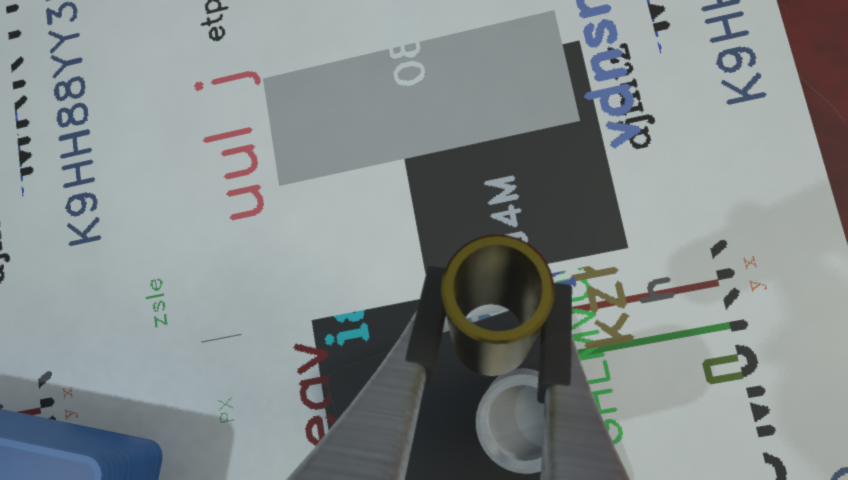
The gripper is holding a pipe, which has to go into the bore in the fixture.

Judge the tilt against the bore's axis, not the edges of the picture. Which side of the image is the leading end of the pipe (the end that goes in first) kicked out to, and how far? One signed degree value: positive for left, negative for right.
4°
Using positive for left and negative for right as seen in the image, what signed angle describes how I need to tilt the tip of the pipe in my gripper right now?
-4°
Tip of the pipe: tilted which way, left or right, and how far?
4° to the left
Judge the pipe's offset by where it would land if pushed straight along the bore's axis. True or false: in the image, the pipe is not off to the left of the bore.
False
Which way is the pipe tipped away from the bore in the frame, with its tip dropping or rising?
dropping
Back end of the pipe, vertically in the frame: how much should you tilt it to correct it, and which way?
9°, down
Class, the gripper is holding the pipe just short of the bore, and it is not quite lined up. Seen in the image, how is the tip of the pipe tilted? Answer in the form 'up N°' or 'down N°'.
down 9°
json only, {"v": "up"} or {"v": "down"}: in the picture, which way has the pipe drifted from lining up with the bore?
{"v": "up"}
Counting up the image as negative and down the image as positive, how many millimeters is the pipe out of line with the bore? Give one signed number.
-25.6 mm
